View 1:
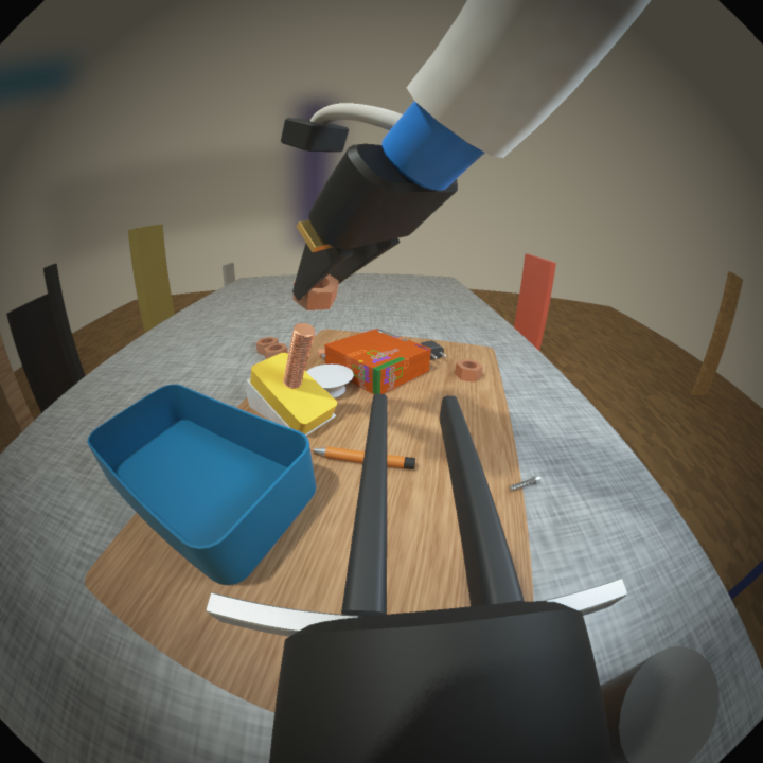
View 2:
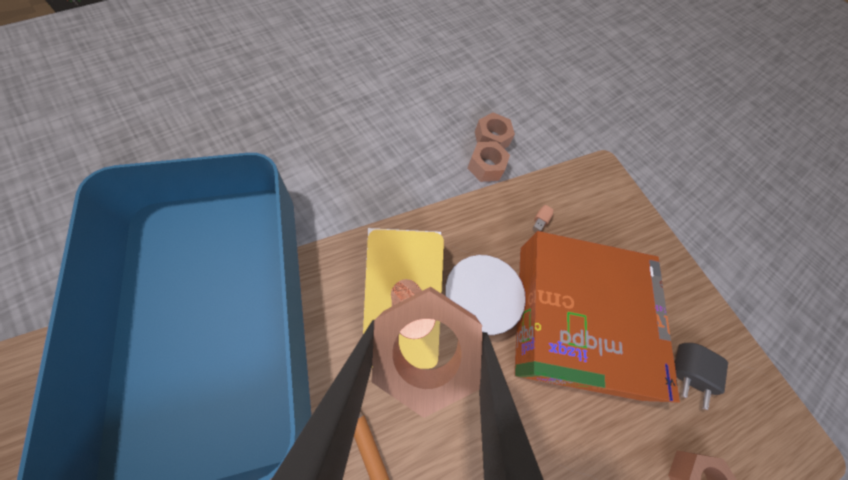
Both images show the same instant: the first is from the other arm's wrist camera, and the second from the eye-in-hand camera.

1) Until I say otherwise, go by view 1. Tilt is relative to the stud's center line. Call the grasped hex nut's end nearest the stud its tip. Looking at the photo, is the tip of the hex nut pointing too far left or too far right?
It's pointing too far right.
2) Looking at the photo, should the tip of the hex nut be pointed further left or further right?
It should be pointed further left.
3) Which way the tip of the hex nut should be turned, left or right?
It should be turned to the left.
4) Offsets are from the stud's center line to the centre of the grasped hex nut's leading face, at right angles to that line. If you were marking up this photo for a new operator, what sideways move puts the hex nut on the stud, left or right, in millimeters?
Left, 1.8 mm
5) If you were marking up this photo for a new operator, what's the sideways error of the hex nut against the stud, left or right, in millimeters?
Right, 1.8 mm
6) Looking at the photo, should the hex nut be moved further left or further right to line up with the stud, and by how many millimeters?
Further left, 1.8 mm
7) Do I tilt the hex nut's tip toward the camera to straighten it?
Yes.
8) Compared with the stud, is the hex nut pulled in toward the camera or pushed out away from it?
Pushed out
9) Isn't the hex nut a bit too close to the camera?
No
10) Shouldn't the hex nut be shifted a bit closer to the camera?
Yes
